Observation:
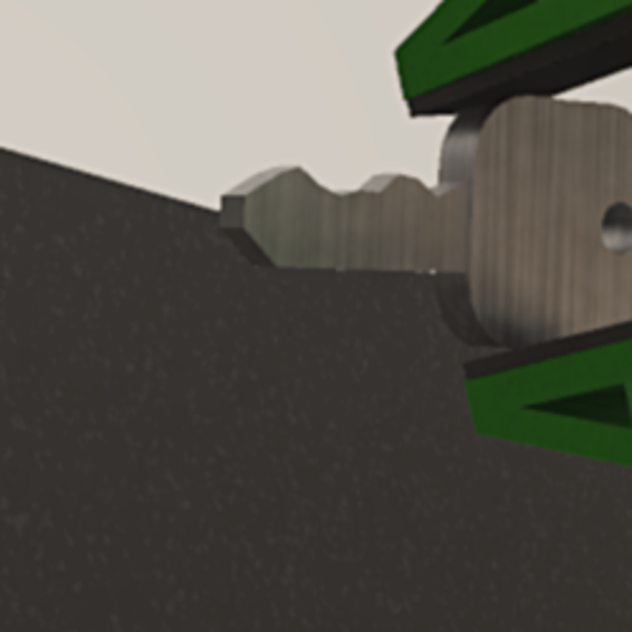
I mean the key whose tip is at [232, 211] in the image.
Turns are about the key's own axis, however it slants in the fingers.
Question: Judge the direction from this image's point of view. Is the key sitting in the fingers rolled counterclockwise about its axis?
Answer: No
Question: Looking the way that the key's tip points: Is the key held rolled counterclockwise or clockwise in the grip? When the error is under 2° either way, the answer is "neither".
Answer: Counterclockwise
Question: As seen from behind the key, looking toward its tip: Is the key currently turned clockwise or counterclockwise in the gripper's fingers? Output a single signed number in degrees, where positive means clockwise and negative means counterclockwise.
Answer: -13
